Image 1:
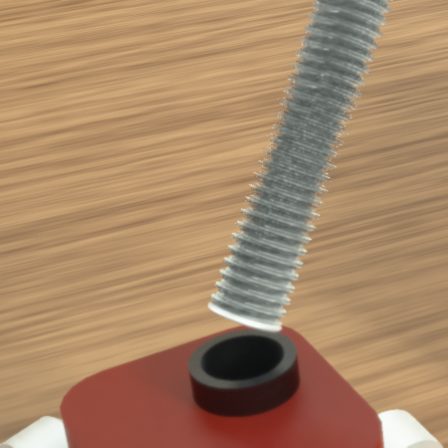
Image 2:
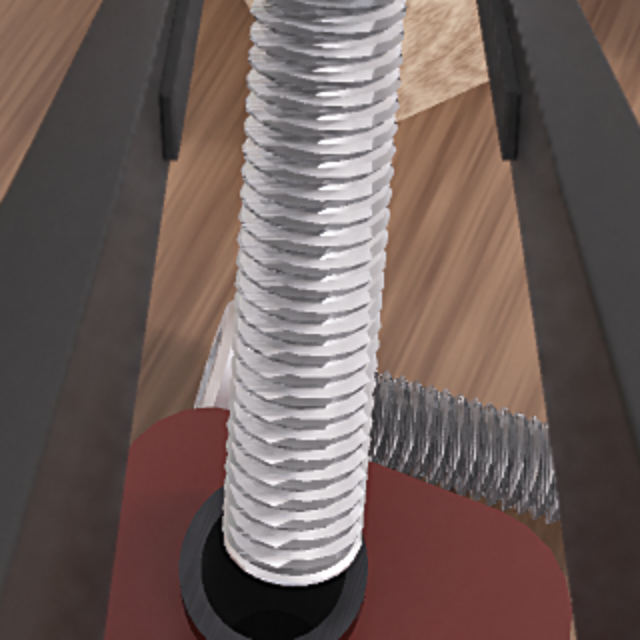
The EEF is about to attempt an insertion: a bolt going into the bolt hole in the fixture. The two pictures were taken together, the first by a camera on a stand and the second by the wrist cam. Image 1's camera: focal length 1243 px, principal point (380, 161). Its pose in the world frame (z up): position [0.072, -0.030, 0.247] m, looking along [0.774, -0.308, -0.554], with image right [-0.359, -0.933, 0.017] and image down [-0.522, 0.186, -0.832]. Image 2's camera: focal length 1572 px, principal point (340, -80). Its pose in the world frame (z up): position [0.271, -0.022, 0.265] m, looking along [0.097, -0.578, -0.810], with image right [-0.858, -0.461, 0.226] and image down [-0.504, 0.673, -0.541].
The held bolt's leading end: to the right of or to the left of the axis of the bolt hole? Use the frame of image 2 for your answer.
Right
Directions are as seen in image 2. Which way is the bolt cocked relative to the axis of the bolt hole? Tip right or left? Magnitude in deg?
1° left
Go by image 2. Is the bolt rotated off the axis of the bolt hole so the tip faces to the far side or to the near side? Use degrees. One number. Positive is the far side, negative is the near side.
-34
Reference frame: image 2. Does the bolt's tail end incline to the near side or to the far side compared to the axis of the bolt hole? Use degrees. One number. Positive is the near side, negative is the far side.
-34
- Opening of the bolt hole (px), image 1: (242, 357)
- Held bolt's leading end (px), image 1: (243, 319)
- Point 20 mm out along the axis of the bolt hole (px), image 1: (230, 271)
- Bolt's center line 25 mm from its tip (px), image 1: (284, 201)
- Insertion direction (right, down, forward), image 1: [0.08, 0.91, 0.40]
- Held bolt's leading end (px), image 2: (291, 539)
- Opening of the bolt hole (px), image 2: (273, 564)
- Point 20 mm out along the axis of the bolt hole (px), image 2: (275, 511)
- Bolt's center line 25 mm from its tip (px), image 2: (304, 349)
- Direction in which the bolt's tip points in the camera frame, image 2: [-0.07, 0.95, 0.32]
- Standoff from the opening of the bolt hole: 9.6 mm
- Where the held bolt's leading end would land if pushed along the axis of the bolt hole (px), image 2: (290, 563)
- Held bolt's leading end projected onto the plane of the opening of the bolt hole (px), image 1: (249, 360)
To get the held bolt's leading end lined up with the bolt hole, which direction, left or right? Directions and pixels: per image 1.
Left
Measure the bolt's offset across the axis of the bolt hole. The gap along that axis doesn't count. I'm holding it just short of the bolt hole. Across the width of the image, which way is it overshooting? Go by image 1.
To the right.
